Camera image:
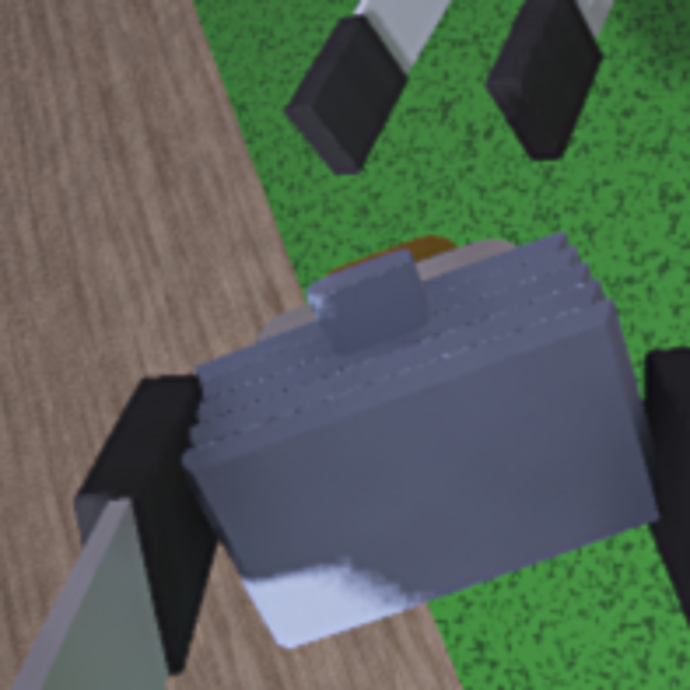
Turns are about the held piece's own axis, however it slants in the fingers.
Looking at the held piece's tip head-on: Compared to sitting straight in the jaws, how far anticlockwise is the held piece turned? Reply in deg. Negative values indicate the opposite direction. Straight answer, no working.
-16
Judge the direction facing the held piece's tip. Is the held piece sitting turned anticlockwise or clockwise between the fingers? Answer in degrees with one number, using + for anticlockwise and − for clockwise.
-16
